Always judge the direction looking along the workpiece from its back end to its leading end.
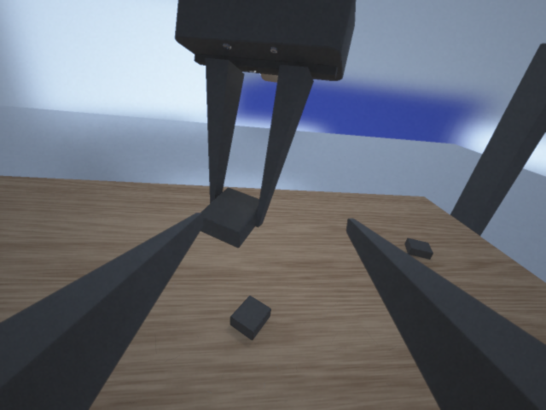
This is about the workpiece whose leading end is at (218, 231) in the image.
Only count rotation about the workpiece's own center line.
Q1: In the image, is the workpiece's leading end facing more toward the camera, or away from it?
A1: Toward
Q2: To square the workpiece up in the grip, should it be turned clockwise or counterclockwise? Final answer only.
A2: Clockwise
